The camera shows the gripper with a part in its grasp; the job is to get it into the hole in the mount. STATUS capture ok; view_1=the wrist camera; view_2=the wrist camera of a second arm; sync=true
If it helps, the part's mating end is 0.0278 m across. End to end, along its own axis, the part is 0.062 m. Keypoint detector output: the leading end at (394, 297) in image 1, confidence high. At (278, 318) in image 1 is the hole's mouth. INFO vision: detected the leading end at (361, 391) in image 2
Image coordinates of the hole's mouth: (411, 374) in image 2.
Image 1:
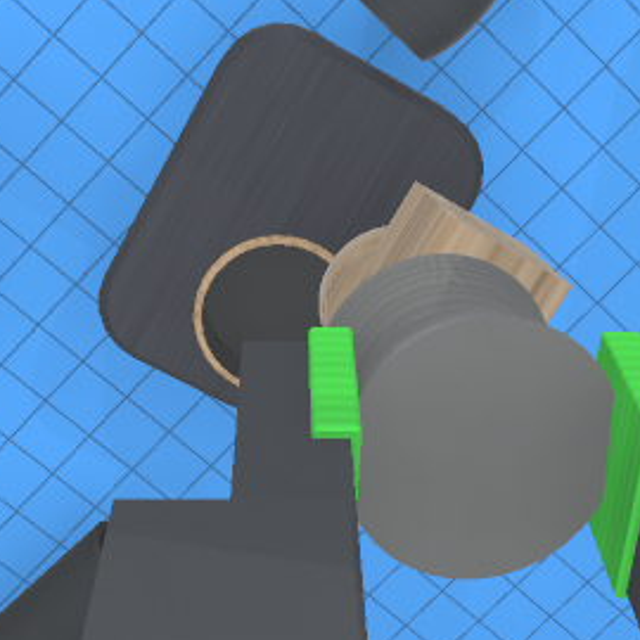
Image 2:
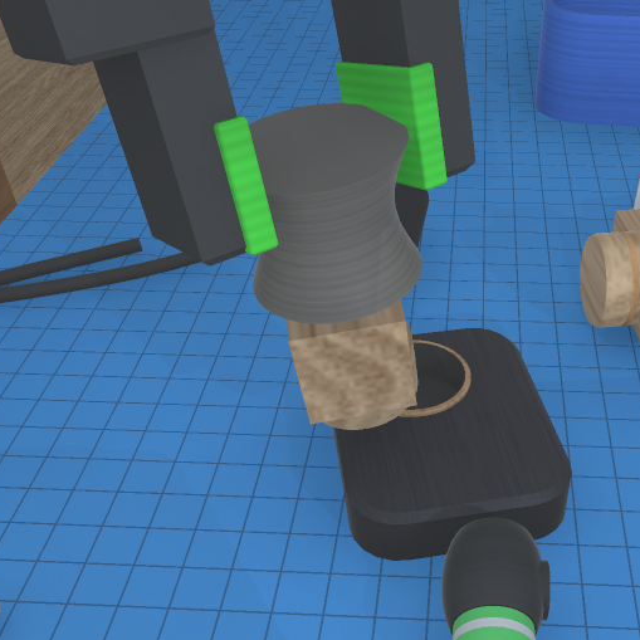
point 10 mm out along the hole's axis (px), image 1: (277, 335)
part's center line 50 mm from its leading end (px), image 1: (461, 413)
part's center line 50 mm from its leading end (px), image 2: (323, 202)
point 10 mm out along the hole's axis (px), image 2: (410, 343)
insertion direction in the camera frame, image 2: [0.00, 0.72, 0.69]
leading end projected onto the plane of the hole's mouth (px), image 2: (363, 421)
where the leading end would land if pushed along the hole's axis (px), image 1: (389, 282)

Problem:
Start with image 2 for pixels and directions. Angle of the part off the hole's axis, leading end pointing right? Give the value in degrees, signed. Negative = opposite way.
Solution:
5

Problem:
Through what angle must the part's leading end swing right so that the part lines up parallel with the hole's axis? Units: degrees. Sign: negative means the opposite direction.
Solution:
-5

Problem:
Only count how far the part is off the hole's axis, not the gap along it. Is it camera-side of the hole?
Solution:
Yes.

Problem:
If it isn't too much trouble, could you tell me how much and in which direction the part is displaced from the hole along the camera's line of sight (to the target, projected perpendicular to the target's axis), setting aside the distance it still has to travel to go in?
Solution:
18.0 mm toward the camera

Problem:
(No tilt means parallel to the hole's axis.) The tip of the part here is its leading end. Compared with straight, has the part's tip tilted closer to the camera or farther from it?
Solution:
Farther from the camera.

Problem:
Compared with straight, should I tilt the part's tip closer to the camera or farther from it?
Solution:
Closer to the camera.

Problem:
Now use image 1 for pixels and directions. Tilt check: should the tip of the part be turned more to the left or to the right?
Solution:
right

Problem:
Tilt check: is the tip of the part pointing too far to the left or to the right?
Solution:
left

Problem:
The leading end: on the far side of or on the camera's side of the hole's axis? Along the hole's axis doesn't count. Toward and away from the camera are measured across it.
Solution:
camera's side
